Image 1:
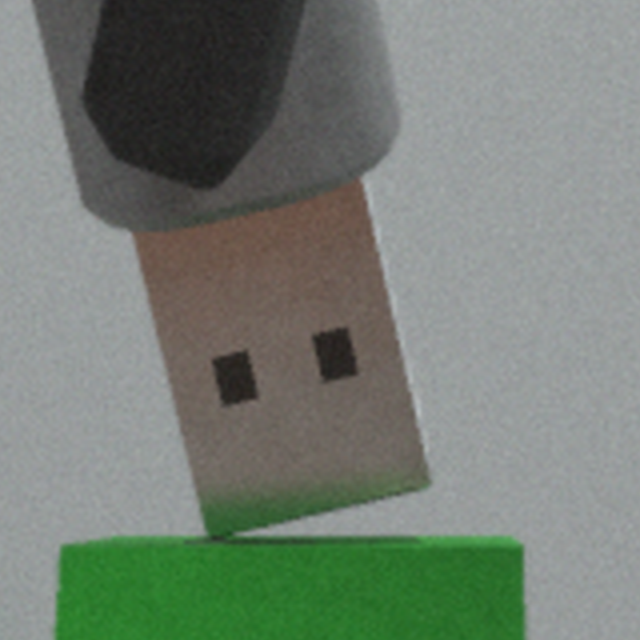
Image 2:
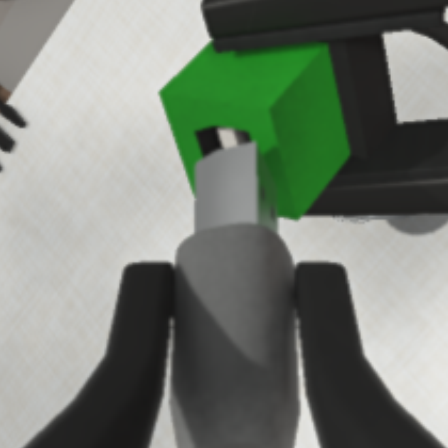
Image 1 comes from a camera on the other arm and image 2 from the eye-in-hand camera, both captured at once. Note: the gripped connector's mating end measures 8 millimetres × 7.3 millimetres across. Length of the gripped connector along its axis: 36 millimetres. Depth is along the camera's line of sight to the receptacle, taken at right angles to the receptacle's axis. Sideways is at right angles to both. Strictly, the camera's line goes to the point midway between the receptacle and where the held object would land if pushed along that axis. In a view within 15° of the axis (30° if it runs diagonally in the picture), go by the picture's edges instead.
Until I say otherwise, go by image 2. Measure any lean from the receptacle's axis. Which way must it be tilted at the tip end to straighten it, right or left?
right
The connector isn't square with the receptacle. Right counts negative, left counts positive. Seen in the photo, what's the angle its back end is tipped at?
-29°
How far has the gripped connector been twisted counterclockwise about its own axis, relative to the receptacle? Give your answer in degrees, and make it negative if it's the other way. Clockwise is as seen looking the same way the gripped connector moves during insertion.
+1
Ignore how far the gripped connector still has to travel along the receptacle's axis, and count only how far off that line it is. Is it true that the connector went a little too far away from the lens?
No
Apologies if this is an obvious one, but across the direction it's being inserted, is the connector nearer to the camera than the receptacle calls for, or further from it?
nearer
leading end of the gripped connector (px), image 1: [320, 464]
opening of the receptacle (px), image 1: [305, 539]
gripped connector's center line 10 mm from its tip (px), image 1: [259, 208]
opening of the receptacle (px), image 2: [228, 157]
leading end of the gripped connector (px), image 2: [235, 170]
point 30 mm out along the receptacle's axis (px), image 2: [67, 338]
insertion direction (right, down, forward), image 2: [0.53, -0.65, 0.55]
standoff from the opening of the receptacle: 2.6 mm
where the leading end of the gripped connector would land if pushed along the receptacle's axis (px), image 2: [247, 156]
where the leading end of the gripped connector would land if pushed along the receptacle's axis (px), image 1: [318, 541]
